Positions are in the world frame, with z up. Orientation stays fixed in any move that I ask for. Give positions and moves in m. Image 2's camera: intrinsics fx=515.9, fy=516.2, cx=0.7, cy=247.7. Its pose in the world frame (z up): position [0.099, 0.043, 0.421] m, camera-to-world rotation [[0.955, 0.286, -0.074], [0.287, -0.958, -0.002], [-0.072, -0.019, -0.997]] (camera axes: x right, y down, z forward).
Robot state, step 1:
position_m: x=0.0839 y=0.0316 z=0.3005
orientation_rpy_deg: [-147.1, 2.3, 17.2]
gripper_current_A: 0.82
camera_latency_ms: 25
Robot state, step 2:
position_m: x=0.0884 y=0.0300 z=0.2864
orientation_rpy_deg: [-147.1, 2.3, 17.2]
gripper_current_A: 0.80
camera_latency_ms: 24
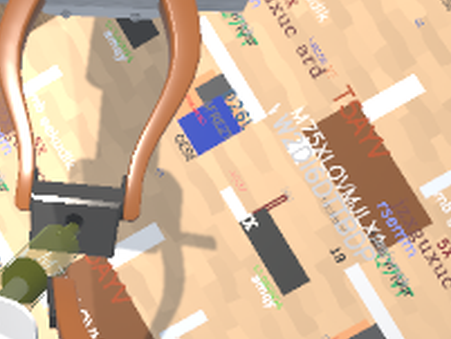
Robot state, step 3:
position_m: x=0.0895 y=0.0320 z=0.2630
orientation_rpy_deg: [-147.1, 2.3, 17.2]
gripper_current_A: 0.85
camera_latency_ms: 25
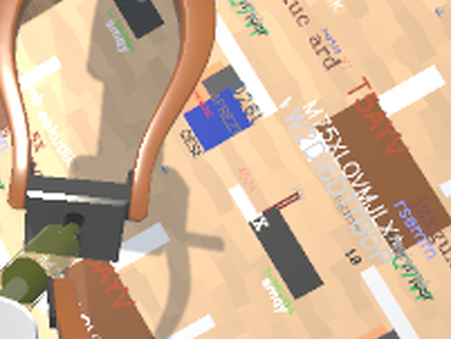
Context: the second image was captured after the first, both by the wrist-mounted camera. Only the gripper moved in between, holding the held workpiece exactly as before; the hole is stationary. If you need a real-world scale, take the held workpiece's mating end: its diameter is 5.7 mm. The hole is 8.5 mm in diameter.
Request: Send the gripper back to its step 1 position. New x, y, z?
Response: x=0.0839 y=0.0316 z=0.3005

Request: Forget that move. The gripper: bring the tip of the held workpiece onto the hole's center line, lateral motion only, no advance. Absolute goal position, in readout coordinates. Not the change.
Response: x=0.0890 y=0.0332 z=0.2638

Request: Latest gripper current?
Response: 0.85 A
